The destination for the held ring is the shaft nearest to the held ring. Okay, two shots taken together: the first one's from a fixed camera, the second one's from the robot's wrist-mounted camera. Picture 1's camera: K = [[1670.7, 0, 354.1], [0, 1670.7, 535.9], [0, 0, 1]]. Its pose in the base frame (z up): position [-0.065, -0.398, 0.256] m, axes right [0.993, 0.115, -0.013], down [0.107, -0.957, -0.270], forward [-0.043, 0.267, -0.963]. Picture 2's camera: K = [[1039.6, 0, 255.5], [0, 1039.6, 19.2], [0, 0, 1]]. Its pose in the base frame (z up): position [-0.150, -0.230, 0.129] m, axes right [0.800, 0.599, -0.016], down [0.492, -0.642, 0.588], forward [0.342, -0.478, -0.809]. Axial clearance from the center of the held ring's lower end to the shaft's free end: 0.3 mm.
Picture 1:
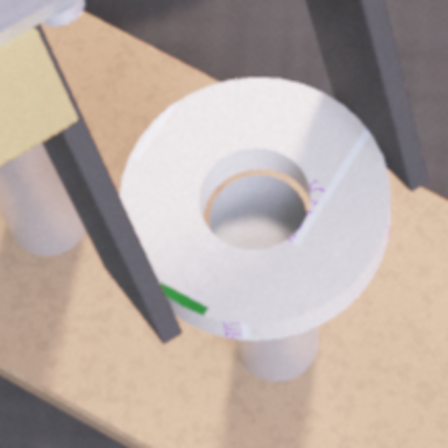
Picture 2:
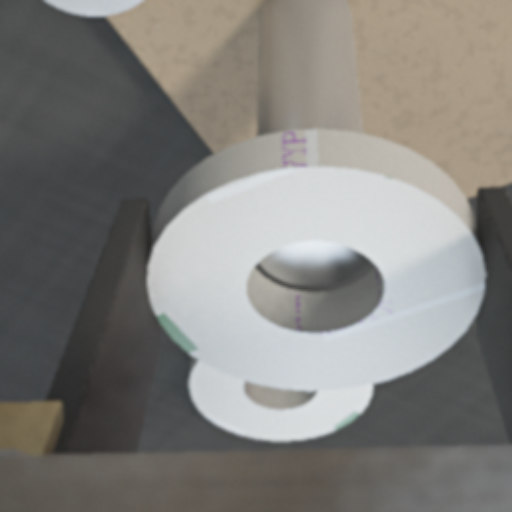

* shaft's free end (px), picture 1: (258, 219)
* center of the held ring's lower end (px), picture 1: (258, 218)
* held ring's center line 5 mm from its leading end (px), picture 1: (255, 201)
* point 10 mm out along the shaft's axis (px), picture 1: (253, 184)
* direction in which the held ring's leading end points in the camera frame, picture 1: [0.02, 0.27, 0.96]
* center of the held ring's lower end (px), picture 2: (314, 248)
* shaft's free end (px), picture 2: (314, 246)
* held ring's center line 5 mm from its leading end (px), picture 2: (315, 283)
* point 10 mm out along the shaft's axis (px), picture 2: (316, 320)
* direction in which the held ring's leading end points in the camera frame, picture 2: [0.02, -0.58, 0.81]
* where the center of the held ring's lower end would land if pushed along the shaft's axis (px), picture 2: (313, 246)
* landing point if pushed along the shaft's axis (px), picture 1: (258, 219)
